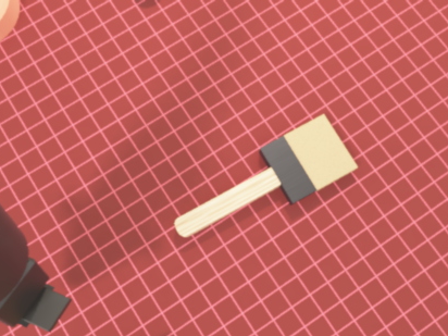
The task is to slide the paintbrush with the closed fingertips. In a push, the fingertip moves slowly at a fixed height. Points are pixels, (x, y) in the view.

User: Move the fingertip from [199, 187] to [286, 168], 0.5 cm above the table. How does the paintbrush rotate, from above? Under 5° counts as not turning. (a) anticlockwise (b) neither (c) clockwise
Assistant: b
